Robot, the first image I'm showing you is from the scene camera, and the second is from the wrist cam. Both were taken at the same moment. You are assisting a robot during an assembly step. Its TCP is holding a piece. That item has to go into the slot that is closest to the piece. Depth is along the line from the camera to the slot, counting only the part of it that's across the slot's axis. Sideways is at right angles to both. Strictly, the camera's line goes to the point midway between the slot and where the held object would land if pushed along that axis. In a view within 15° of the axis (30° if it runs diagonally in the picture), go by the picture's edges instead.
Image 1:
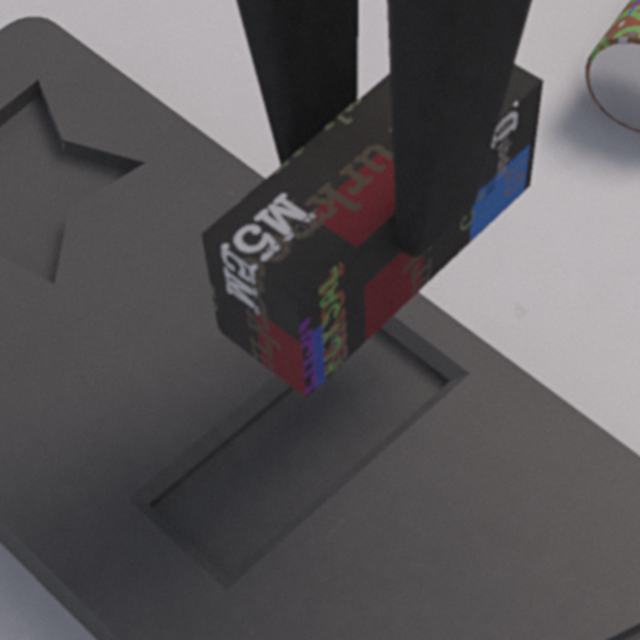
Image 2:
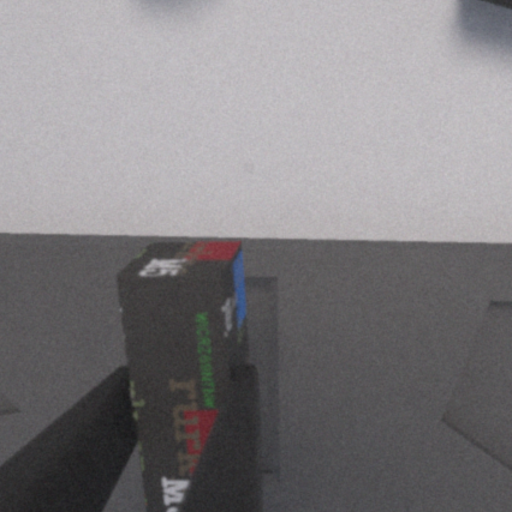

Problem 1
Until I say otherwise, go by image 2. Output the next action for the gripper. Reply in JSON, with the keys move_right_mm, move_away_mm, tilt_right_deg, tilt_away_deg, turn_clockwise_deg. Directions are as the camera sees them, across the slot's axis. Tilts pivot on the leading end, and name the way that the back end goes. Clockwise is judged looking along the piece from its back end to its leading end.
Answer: {"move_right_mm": 6.8, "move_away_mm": 14.1, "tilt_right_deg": -1, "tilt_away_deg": -2, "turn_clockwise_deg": 2}
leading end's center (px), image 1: (377, 257)
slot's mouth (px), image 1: (302, 434)
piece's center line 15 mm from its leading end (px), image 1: (377, 186)
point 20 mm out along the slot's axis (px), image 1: (299, 356)
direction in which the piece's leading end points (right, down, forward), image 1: [0.08, 0.53, 0.84]
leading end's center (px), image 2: (207, 361)
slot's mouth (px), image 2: (233, 384)
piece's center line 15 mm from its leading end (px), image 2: (190, 396)
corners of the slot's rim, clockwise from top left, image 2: (191, 284), (268, 285), (271, 477), (200, 476)
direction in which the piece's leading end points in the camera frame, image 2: [0.00, -0.35, 0.94]
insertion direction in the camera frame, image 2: [0.00, -0.31, 0.95]
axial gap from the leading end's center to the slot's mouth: 27.2 mm
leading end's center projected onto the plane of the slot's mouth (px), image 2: (229, 319)
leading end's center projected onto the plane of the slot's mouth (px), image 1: (373, 371)

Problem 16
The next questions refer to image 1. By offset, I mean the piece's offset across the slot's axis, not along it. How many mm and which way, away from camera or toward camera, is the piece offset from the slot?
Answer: 11.4 mm away from the camera.
